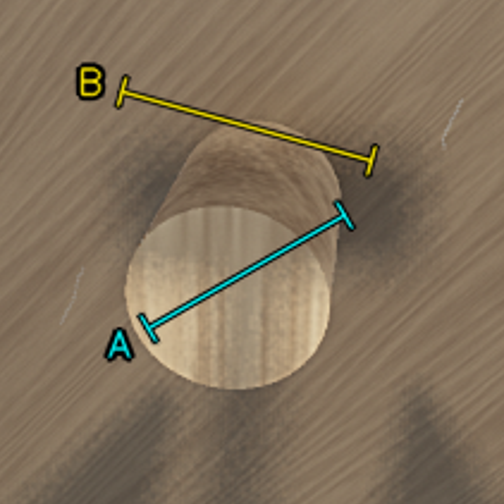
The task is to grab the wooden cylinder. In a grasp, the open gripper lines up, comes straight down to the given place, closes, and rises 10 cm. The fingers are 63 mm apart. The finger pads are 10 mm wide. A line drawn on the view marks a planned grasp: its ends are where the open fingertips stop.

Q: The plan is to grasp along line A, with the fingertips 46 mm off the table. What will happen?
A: It's held firmly, and lifts cleanly.
